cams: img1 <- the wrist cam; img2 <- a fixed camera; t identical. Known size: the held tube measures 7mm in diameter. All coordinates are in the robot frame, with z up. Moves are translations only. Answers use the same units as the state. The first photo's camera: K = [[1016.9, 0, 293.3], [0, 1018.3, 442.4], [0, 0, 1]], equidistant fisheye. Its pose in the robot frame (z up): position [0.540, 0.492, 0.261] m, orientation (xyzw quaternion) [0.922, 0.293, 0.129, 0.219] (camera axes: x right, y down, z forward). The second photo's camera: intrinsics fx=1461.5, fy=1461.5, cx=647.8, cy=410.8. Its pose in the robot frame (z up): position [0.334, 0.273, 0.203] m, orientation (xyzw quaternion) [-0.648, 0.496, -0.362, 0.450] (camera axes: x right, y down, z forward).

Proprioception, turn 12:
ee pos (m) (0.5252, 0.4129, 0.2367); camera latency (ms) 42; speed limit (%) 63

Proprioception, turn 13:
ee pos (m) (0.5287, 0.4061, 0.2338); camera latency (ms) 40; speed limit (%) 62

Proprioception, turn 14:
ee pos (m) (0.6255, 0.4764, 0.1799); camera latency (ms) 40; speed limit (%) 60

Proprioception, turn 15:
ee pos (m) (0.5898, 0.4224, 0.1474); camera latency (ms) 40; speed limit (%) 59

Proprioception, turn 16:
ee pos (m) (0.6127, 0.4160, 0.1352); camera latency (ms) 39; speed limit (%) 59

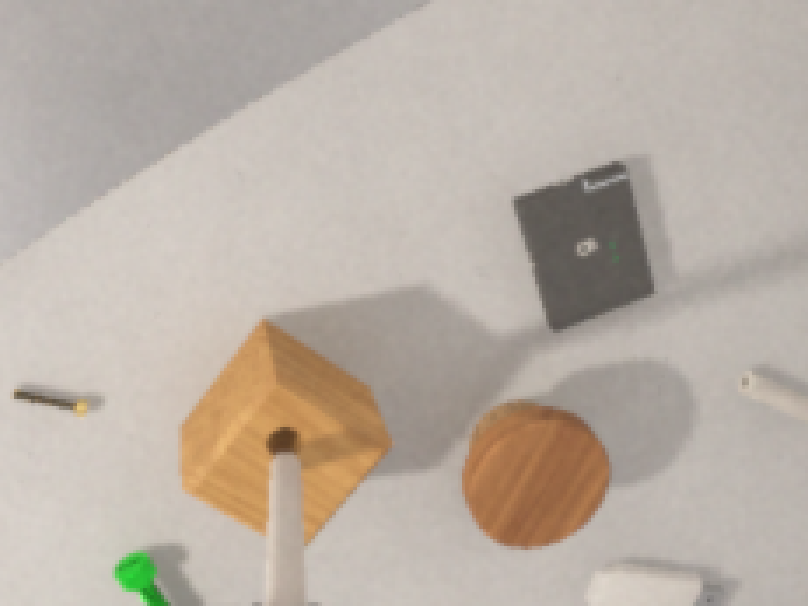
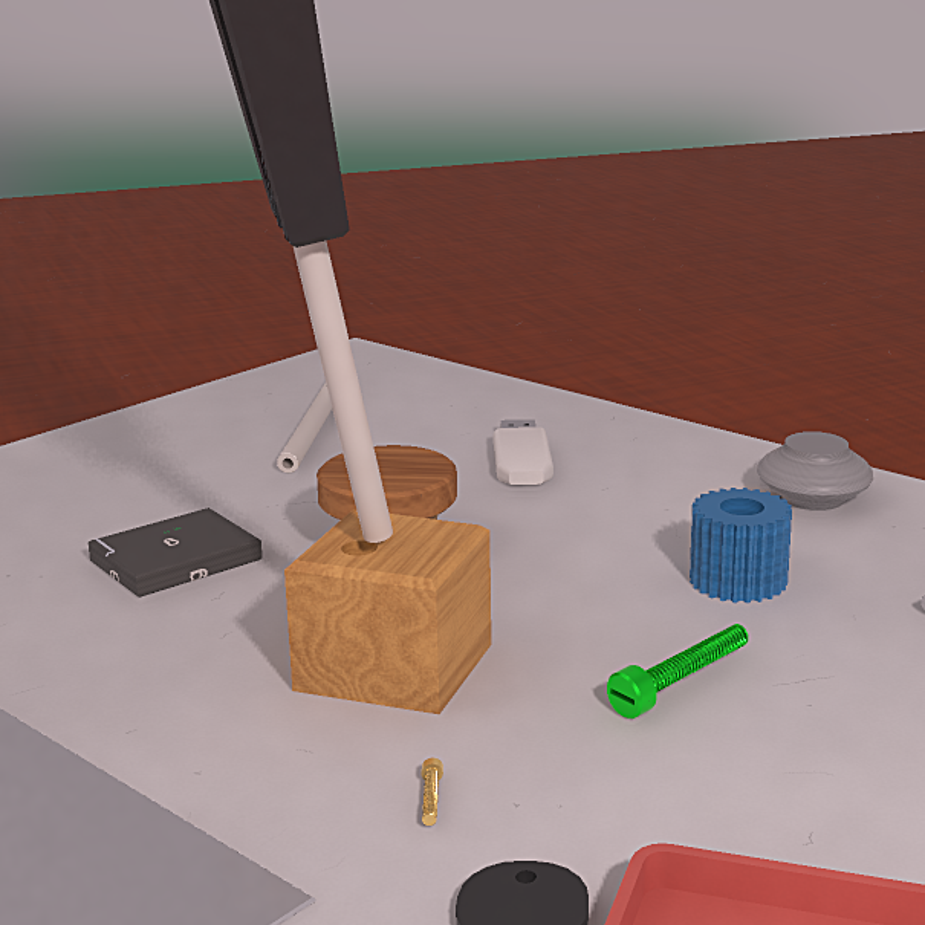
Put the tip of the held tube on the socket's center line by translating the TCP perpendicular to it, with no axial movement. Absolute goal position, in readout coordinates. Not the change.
(0.6099, 0.4197, 0.1352)
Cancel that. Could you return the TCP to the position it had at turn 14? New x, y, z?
(0.6255, 0.4764, 0.1799)
